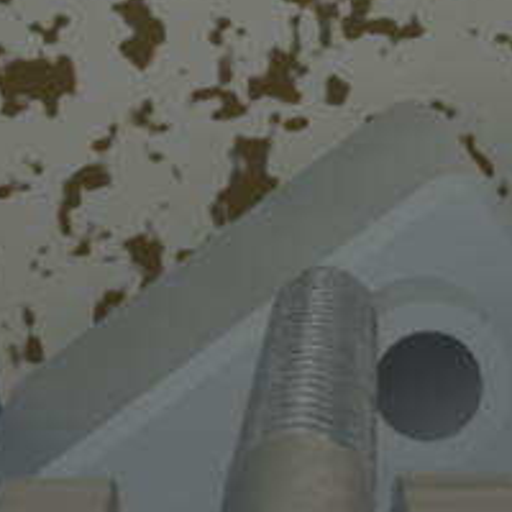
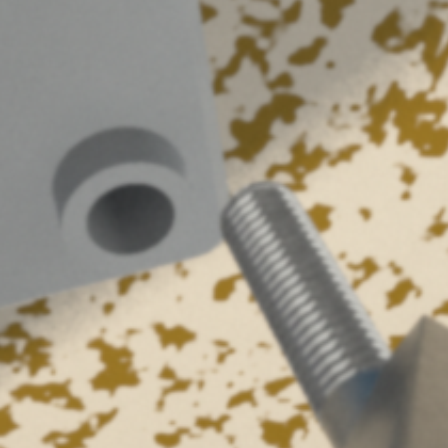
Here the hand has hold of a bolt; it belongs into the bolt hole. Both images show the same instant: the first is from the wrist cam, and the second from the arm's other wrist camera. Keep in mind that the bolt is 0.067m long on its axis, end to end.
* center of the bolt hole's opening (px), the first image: (428, 386)
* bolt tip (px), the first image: (324, 317)
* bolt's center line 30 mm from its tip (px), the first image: (303, 473)
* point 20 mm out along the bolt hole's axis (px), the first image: (461, 487)
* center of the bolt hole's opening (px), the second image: (130, 219)
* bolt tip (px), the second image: (258, 215)
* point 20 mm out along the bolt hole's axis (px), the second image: (164, 331)
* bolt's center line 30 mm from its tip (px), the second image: (349, 376)
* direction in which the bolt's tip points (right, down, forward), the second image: [-0.30, -0.66, 0.69]
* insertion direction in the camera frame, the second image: [-0.25, -0.72, 0.64]
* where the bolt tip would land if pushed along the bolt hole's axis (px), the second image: (241, 173)
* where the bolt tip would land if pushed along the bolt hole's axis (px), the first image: (320, 287)
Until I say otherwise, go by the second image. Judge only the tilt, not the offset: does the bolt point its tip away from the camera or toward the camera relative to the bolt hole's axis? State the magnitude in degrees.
away, 4 deg
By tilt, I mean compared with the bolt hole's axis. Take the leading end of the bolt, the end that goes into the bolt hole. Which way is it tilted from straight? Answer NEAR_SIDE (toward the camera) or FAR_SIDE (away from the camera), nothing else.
FAR_SIDE
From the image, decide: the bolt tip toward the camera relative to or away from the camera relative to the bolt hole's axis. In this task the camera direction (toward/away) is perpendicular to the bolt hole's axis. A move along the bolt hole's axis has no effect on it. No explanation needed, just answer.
toward
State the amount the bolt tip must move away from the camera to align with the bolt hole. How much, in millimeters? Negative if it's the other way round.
+1.1
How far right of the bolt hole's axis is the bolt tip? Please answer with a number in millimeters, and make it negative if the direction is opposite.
+14.5
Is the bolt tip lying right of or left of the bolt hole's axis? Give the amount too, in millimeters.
right, 14.5 mm
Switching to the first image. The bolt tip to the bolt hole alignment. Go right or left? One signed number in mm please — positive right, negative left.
+8.0
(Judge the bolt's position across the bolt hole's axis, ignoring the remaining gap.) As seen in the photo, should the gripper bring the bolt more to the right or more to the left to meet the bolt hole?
It should bring it more to the right.
